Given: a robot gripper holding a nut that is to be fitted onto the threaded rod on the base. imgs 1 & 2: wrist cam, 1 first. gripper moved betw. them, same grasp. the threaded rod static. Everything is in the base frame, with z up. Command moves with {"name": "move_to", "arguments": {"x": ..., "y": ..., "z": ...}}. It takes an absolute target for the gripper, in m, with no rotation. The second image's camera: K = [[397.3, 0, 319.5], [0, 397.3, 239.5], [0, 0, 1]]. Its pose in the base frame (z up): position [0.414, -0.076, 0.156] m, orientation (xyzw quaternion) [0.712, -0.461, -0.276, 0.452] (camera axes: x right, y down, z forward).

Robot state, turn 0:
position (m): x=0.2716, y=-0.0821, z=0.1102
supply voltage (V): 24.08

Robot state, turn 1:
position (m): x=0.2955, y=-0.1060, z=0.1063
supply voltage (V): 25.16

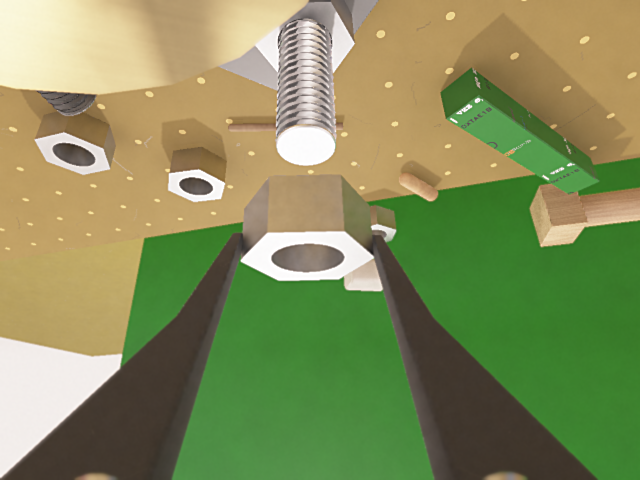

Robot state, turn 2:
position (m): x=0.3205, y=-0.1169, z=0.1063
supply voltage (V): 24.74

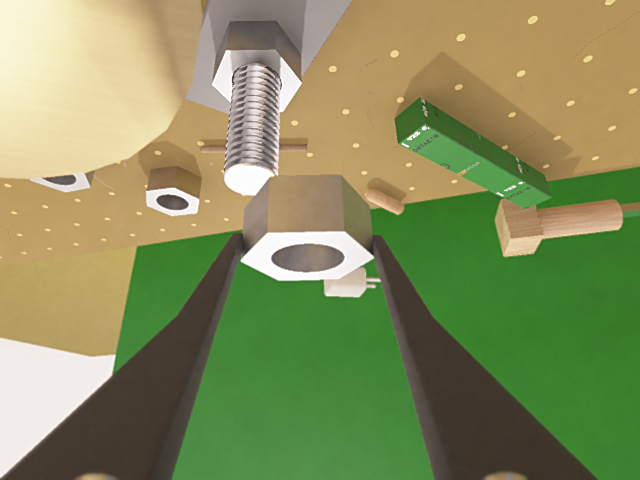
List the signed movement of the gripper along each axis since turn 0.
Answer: x=0.0489, y=-0.0348, z=-0.0039
